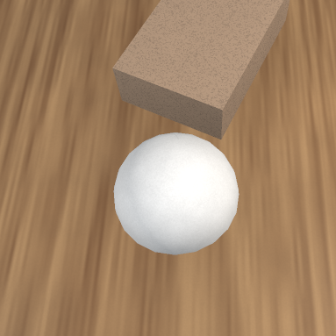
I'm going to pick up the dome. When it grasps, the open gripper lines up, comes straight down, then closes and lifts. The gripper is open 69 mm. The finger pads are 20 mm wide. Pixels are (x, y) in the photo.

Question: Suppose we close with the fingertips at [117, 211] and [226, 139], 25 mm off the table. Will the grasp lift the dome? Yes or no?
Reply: No
